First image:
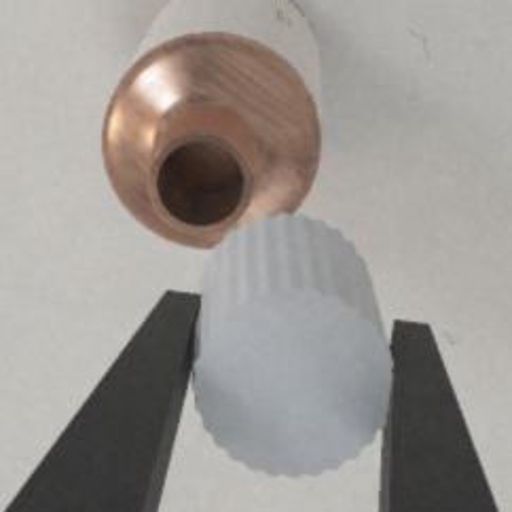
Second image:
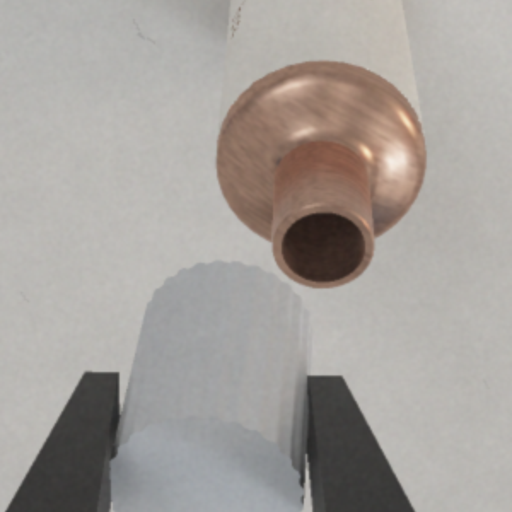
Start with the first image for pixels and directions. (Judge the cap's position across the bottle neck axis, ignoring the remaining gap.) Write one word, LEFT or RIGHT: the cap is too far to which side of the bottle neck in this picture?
RIGHT
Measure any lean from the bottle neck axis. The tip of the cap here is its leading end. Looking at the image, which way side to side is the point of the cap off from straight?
Left
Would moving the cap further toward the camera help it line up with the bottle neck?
Yes
